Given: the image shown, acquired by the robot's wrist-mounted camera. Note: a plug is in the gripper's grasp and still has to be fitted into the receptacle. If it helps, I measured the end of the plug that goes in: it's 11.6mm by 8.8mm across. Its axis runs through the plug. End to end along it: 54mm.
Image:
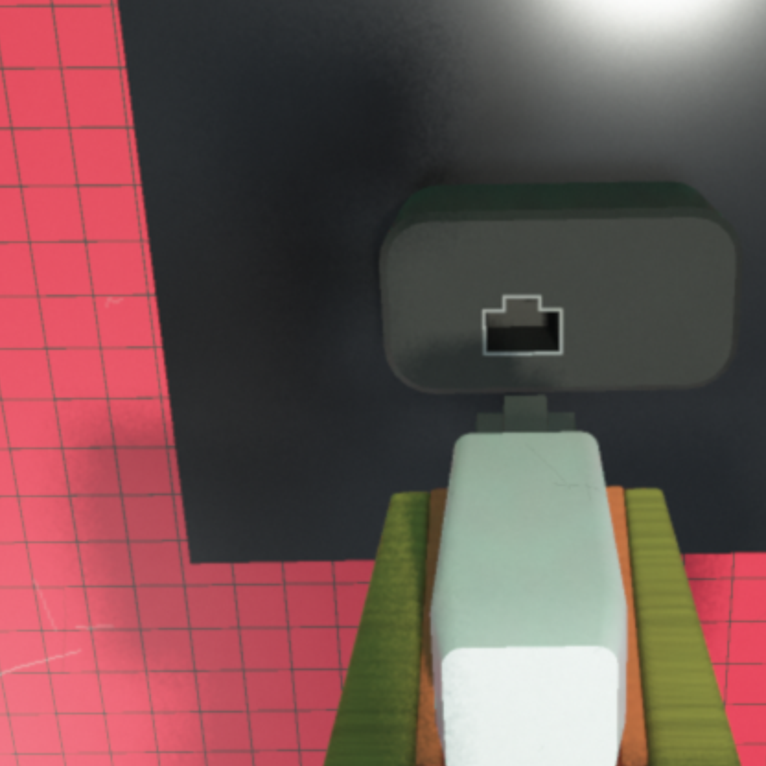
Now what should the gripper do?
It's lined up and straight, so slide it straight in.
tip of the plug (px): (526, 437)
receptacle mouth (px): (522, 331)
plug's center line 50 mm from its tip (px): (529, 684)
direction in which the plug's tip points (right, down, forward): [0.00, -0.32, 0.95]
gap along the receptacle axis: 44.8 mm
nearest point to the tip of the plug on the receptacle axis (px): (526, 438)
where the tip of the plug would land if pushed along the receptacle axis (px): (522, 331)
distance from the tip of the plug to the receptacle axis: 0.1 mm
